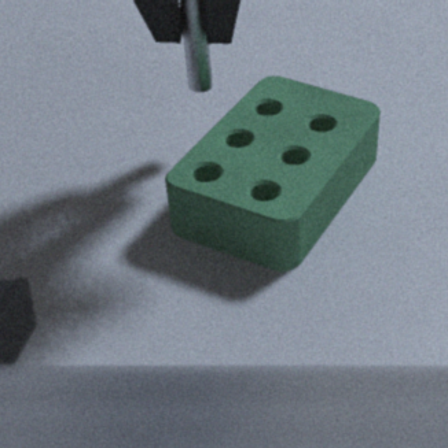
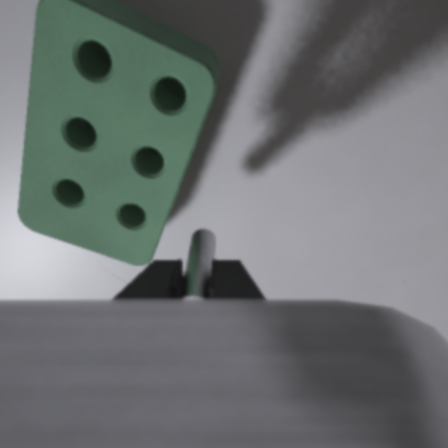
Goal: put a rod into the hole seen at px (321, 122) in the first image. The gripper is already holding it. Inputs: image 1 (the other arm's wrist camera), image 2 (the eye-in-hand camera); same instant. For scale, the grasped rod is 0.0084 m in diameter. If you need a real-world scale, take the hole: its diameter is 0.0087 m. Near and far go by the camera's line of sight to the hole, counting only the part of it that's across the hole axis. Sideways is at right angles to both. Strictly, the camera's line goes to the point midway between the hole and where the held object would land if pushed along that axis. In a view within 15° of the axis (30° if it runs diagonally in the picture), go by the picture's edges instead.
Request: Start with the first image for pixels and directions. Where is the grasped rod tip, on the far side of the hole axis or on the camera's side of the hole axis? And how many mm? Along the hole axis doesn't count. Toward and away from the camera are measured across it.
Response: far side, 18.8 mm
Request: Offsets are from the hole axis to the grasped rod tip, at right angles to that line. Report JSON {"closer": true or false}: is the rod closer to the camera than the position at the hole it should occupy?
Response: {"closer": false}
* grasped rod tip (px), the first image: [200, 85]
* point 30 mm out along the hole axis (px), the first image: [323, 39]
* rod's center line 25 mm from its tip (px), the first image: [194, 16]
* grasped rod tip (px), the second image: [203, 239]
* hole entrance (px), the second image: [69, 193]
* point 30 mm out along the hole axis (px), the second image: [29, 248]
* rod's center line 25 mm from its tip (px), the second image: [196, 289]
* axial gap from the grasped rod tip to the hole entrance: 3.1 mm
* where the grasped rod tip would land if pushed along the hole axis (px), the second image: [204, 234]
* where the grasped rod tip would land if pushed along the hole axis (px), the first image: [201, 93]
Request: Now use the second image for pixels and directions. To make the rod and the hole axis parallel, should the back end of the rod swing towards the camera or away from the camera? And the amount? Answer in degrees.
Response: 0°
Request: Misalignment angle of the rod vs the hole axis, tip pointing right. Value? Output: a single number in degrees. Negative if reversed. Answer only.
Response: 0
